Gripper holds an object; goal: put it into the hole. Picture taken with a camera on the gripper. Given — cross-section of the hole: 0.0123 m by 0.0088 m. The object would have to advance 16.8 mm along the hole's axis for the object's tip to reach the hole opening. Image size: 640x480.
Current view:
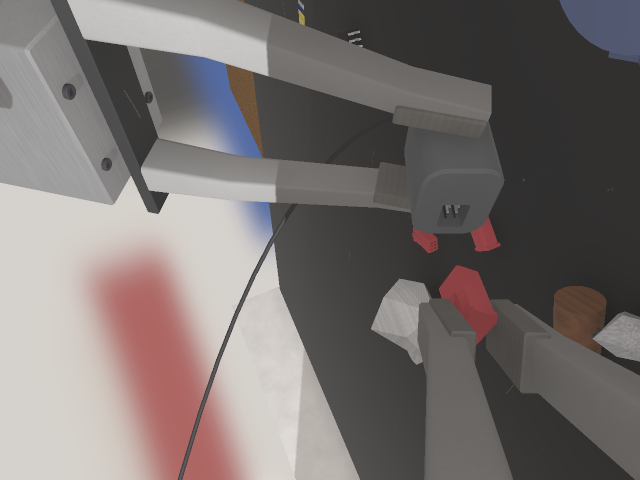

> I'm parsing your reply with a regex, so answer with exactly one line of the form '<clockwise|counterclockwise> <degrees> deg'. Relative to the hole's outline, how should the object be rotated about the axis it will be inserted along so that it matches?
counterclockwise 22 deg
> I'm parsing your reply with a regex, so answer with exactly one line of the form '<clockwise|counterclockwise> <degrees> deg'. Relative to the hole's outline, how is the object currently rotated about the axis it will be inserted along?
clockwise 22 deg
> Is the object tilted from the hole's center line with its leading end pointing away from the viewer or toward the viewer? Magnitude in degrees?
Away, 19°
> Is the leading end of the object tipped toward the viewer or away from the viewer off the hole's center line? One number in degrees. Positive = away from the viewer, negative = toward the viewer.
19
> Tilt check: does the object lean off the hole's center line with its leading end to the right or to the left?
Left
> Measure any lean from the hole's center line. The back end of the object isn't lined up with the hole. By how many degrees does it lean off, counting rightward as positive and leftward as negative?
+7°
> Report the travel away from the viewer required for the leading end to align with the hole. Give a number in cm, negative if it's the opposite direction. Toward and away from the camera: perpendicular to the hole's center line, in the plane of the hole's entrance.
-1.36
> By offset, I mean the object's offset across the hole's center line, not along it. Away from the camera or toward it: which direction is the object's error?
Away from the camera.
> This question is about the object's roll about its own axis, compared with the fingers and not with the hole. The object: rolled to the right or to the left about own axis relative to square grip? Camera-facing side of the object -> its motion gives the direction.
Right
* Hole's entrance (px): (452, 216)
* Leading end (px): (458, 280)
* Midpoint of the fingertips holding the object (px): (467, 323)
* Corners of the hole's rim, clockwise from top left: (443, 204), (470, 204), (461, 226), (435, 226)
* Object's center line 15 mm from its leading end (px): (469, 313)
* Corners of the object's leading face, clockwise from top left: (456, 264), (478, 271), (459, 295), (437, 289)
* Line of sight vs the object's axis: 45°
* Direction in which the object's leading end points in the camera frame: [0.02, -0.59, 0.81]
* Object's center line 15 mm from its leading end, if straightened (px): (465, 322)
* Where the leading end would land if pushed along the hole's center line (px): (451, 238)
